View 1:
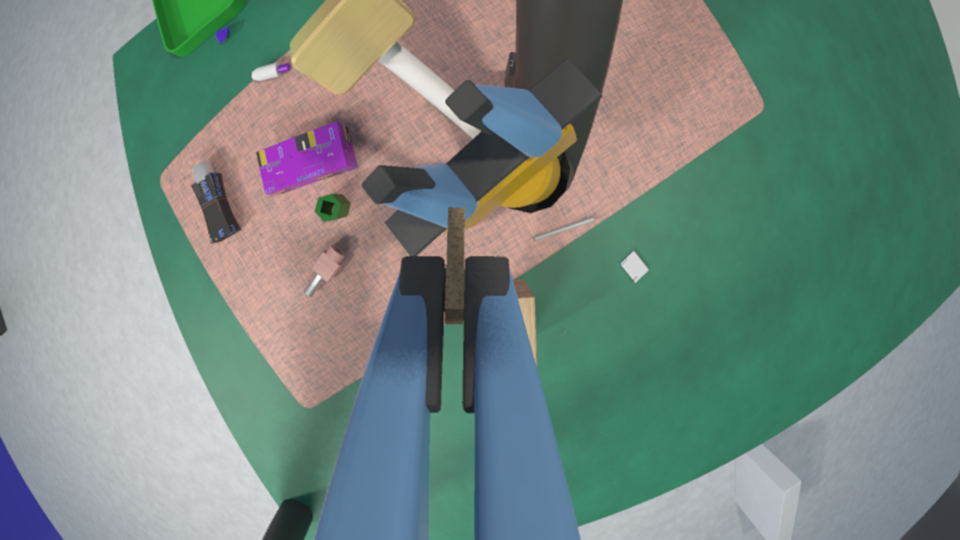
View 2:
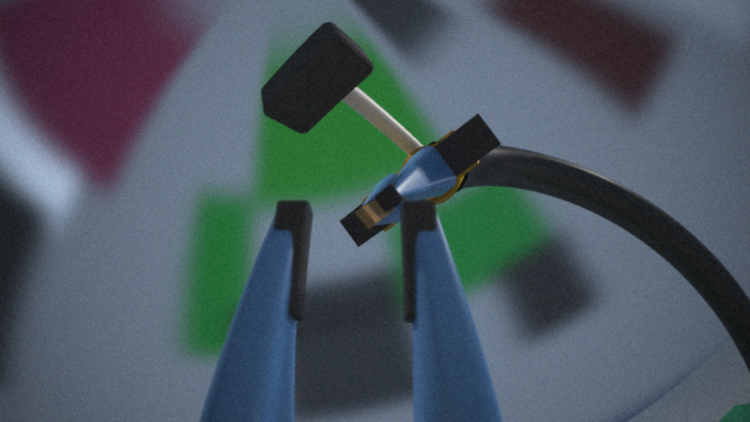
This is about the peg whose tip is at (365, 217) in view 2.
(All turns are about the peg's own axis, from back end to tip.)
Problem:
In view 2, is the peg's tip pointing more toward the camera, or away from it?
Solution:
toward

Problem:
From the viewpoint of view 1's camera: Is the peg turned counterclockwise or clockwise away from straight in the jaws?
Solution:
clockwise
